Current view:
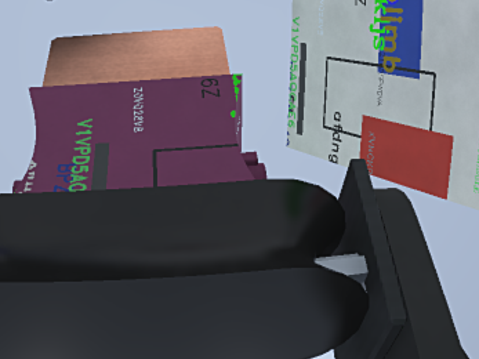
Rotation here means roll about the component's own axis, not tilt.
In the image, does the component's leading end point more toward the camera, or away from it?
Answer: away
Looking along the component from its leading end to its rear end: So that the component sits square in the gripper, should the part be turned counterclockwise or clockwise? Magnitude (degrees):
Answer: 6° counterclockwise
